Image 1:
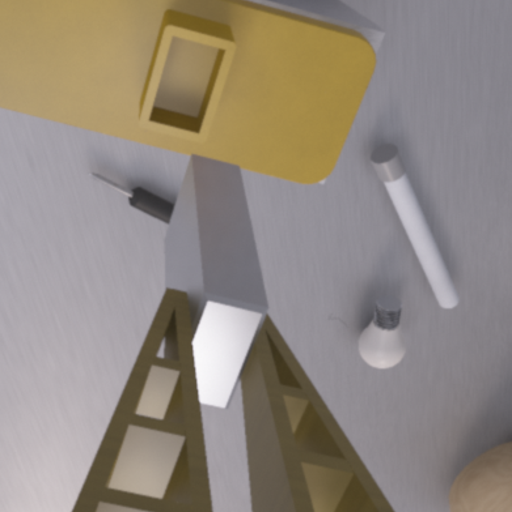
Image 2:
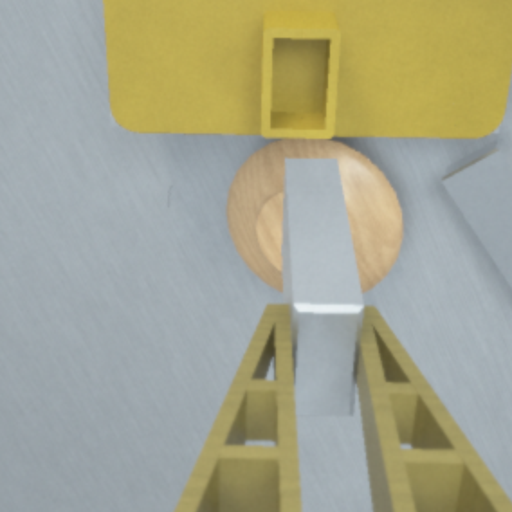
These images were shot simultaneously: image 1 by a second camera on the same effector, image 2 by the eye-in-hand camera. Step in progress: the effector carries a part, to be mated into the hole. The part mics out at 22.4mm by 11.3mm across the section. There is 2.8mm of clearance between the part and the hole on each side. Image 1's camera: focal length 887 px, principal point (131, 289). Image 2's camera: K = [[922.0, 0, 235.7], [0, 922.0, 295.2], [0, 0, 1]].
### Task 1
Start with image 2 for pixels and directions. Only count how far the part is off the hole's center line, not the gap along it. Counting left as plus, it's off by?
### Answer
1.0 mm

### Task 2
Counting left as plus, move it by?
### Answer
-1.0 mm
